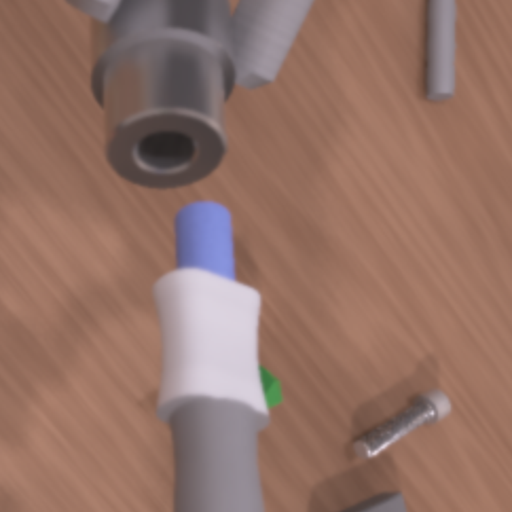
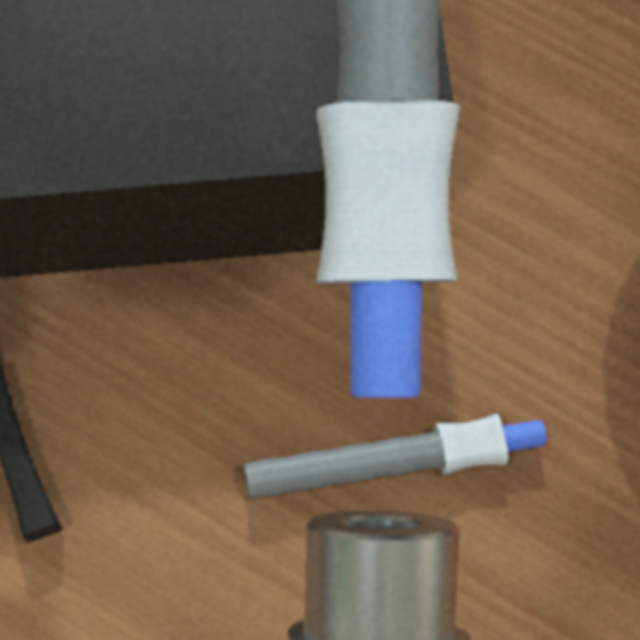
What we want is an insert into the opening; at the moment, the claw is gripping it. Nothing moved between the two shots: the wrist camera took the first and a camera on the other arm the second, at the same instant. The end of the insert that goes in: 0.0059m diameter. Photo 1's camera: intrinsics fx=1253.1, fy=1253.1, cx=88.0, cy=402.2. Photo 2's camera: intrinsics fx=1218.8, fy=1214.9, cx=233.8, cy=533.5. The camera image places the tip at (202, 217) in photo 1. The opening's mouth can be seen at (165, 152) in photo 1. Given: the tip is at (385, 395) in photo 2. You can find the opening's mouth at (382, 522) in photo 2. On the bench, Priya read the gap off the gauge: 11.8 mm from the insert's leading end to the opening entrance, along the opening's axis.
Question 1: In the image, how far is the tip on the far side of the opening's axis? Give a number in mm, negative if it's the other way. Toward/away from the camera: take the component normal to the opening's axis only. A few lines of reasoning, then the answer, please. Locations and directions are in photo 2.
Photo 2: tip at (385, 395), opening at (382, 522)
Photo 1: tip at (202, 217), opening at (165, 152)
Let g be the gap along the axis, d the offset away from photo 2's camera, and s the offset to the right in photo 2
s ≈ -0.1 mm
In photo 2 it looks 10.8 mm out along the axis: 0.99 g + 0.17 d = 10.8
In photo 1 it looks 3.5 mm across the axis (right is positive): -0.7 d - 0.72 s = 3.5
Solving: g = 11.8 mm, d = -4.9 mm
So: -4.9

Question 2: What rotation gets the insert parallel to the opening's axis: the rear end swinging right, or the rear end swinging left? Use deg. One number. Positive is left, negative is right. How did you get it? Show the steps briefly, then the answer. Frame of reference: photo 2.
Tip at (385, 395)
30 mm back along its center line: (388, 24)
If it were straight, that would be at (397, 21)
The difference has a component of 9.0 px left
At about 12.51 px/mm, that's 9.0 / 12.51 = 0.7 mm
Its rear end leans asin(0.7 / 30) = 1° that way, so its tip points right
So: -1

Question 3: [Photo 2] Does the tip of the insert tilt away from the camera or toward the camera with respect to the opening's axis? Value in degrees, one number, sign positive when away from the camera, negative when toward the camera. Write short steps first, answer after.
Tip at (385, 395)
30 mm back along its center line: (388, 24)
If it were straight, that would be at (397, 21)
The difference has a component of 2.2 px away from the camera
At about 2.83 px/mm, that's 2.2 / 2.83 = 0.8 mm
Its rear end leans asin(0.8 / 30) = 2° that way, so its tip points toward the camera
So: -2

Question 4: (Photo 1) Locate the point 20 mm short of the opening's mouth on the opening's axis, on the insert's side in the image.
(172, 302)

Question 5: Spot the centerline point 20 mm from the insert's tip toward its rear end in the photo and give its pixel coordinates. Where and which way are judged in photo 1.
(211, 386)

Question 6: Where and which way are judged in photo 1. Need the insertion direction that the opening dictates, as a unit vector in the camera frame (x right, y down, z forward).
[0.00, -0.88, 0.48]

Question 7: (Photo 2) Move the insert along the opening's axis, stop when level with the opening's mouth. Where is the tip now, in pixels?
(380, 531)

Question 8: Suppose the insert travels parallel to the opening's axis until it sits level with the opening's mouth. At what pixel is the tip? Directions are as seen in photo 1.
(197, 130)
